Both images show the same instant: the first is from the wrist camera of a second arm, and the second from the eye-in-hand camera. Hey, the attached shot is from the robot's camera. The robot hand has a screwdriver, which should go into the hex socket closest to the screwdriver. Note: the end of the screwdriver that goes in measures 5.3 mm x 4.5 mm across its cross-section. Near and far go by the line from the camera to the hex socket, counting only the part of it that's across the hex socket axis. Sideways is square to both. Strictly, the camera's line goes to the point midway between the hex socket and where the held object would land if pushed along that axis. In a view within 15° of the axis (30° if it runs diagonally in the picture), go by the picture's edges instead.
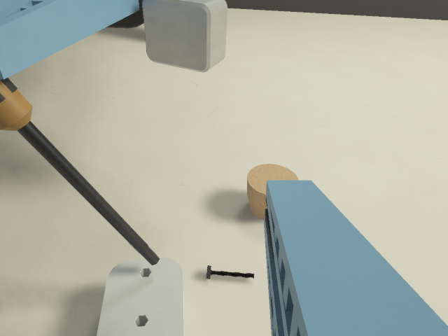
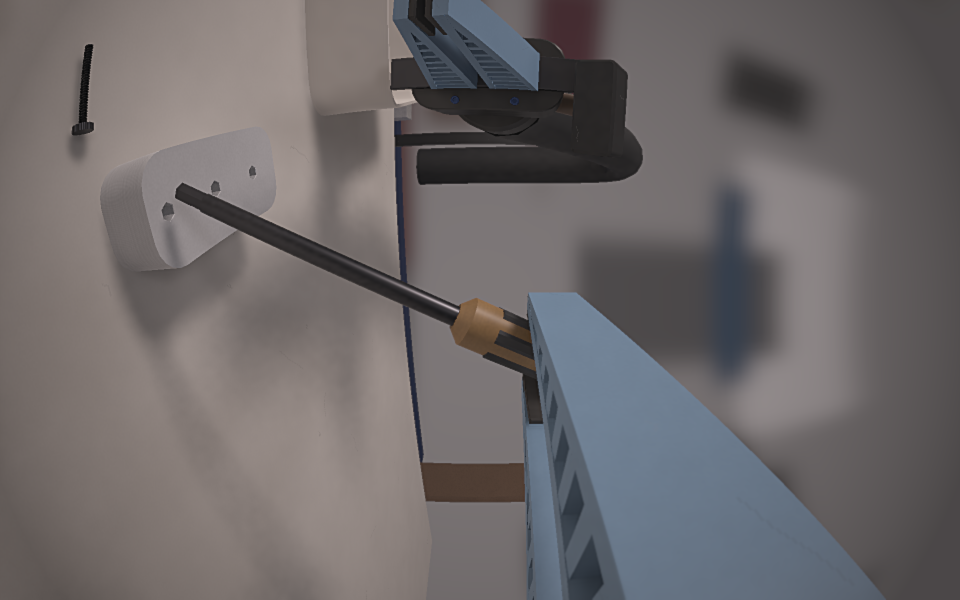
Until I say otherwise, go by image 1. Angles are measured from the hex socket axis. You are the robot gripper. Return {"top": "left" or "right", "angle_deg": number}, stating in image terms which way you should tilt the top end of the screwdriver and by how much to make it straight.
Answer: {"top": "right", "angle_deg": 26.7}

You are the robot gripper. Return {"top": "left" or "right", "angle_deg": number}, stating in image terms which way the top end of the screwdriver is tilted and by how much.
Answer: {"top": "left", "angle_deg": 26.7}
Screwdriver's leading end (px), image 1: (155, 261)
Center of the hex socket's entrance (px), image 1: (145, 272)
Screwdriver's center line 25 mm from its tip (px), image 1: (124, 229)
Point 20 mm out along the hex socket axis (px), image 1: (141, 244)
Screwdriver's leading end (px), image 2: (179, 191)
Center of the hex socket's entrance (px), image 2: (168, 211)
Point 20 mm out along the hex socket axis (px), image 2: (217, 203)
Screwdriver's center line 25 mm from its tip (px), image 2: (248, 223)
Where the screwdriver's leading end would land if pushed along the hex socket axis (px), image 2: (163, 195)
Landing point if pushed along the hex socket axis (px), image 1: (156, 270)

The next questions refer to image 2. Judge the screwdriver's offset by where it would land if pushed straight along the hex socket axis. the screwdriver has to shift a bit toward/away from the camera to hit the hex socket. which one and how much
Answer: away, 1 mm

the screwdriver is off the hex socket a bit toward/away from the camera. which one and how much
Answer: toward, 1 mm
